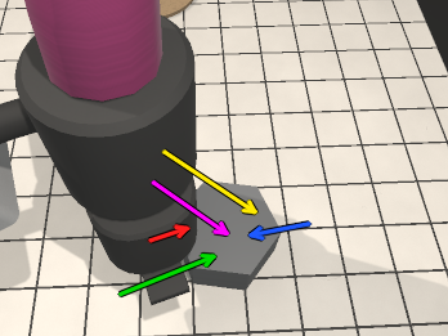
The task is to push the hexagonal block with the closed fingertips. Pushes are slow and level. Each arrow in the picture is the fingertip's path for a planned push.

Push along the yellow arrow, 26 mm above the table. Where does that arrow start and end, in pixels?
From (164, 151) to (255, 211)

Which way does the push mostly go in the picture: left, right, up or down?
right

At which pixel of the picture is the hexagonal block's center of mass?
(225, 234)

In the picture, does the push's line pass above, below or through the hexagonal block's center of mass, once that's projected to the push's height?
Above it

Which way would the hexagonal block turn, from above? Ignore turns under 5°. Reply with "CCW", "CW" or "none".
CW
